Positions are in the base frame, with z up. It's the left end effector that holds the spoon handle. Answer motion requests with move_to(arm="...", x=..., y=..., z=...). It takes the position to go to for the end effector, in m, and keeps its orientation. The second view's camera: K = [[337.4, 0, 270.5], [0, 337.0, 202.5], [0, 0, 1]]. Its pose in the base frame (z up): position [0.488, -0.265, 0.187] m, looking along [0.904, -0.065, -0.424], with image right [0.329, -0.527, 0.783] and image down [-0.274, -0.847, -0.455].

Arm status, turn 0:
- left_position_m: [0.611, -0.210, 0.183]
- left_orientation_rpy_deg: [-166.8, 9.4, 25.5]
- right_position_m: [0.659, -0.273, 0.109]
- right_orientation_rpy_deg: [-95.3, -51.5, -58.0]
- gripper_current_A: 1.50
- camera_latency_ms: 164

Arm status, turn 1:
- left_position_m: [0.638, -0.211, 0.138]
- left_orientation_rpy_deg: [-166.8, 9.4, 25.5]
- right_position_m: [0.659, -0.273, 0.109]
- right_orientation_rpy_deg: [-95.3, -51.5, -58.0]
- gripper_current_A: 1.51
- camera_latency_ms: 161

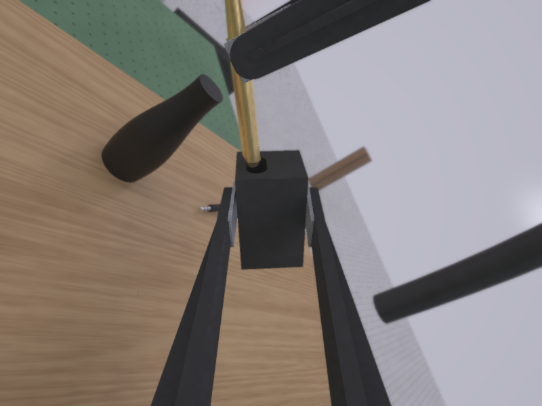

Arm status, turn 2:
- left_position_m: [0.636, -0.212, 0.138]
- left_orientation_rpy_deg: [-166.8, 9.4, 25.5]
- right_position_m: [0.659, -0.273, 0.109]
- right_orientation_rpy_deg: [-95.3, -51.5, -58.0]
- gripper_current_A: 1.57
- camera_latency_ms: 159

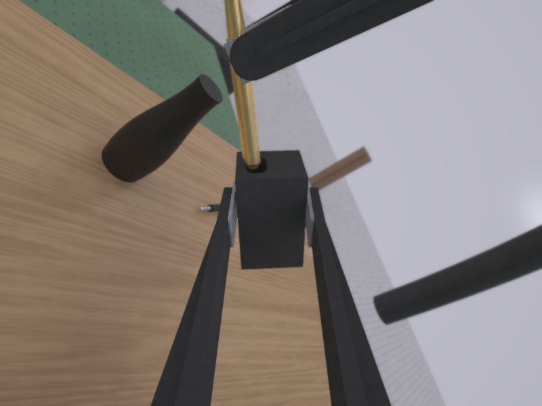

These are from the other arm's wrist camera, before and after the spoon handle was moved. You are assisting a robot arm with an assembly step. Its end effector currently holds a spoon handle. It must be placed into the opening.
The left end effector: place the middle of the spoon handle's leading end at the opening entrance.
move_to(arm="left", x=0.638, y=-0.213, z=0.139)
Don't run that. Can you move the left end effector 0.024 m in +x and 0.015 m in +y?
move_to(arm="left", x=0.660, y=-0.197, z=0.138)
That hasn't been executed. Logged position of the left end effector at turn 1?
[0.638, -0.211, 0.138]
